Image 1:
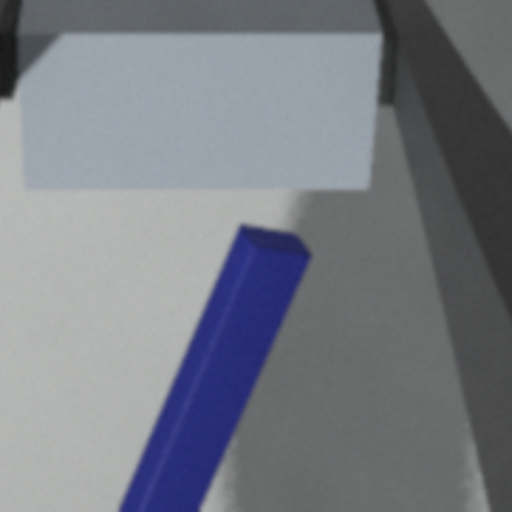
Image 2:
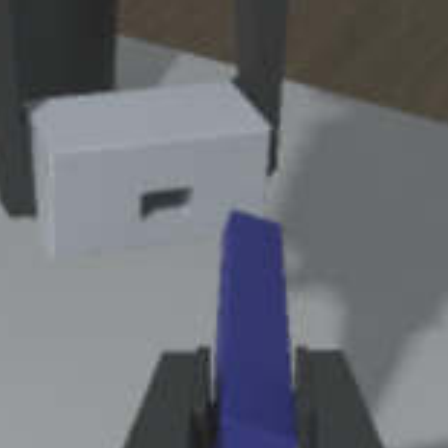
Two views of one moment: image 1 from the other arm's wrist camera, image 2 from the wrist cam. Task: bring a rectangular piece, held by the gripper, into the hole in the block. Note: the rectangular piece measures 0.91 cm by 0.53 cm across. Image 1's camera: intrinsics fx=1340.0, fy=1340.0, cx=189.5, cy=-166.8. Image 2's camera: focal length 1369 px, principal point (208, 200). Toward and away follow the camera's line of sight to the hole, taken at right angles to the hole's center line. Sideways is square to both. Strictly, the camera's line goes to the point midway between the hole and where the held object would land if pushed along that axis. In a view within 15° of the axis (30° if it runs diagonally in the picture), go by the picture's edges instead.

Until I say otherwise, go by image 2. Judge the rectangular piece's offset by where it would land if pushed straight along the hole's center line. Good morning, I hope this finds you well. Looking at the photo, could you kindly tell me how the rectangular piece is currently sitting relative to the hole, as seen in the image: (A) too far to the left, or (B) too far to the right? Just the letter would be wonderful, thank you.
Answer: B
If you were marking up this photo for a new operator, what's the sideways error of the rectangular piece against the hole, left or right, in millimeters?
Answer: Right, 9 mm
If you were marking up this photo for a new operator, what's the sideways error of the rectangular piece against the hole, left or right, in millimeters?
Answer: Right, 9 mm
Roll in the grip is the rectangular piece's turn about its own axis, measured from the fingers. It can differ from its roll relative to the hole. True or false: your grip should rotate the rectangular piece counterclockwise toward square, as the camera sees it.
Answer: True
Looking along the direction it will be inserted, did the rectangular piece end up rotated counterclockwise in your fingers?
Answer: No
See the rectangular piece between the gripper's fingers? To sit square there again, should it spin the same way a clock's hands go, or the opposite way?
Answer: It should spin the opposite way to a clock's hands, by 19°.
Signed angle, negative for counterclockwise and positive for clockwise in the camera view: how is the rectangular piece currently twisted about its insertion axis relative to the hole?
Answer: 17°
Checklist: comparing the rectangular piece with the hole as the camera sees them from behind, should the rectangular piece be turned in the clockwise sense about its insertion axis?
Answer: No
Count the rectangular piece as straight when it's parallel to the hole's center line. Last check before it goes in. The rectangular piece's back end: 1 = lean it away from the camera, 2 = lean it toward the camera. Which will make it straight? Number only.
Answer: 1
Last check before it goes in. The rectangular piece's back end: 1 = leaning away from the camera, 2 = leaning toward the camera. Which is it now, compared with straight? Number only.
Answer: 2
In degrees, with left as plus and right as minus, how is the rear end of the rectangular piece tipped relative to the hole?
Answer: +11°
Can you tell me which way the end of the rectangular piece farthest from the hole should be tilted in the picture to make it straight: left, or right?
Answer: Right
